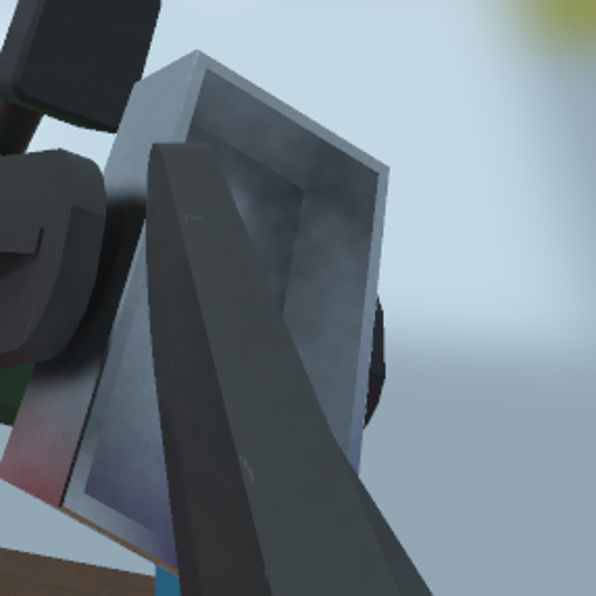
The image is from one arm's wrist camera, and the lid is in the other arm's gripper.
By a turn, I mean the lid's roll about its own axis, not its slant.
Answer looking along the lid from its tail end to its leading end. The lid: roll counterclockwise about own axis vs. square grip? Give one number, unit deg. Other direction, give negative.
10
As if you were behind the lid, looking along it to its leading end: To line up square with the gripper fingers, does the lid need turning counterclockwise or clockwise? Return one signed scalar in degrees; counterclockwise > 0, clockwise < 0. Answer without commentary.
-10
